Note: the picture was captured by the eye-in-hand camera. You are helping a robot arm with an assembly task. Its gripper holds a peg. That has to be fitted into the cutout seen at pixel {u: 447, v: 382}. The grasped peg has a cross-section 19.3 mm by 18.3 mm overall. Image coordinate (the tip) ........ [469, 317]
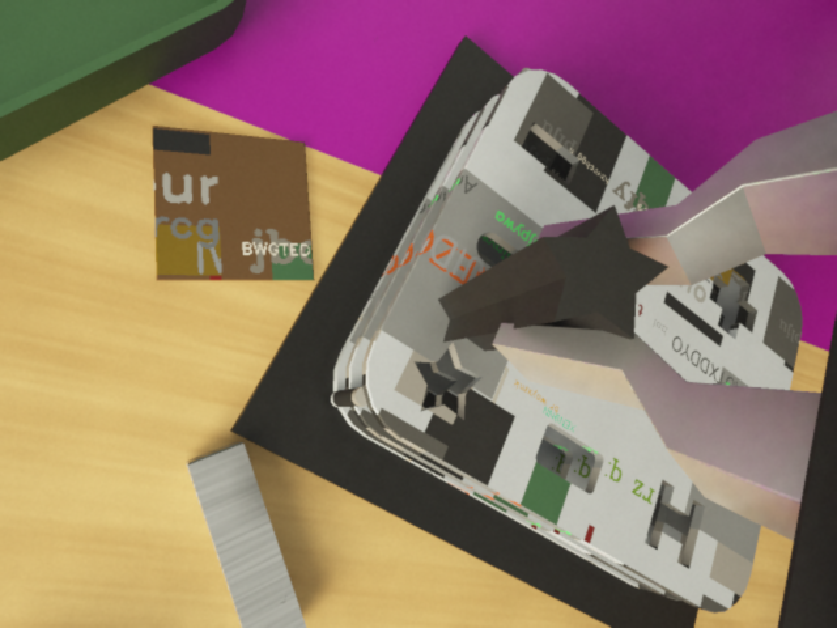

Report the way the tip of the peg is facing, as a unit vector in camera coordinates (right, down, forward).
[-0.15, 0.09, 0.98]
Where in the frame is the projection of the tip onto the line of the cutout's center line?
[455, 381]
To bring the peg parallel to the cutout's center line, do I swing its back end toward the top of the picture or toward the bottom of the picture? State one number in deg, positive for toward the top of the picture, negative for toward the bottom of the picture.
+1
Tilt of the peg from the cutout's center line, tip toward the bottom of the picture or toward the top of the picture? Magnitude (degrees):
Up, 1 degree
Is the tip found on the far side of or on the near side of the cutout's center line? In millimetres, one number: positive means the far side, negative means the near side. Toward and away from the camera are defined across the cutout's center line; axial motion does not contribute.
+8.6
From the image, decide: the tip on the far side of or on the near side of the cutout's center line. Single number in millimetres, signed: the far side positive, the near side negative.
+8.6
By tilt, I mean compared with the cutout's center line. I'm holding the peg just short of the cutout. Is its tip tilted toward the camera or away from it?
Away from the camera.
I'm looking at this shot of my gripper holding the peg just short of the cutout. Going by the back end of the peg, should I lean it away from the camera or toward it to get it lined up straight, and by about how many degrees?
Away from the camera, 17°
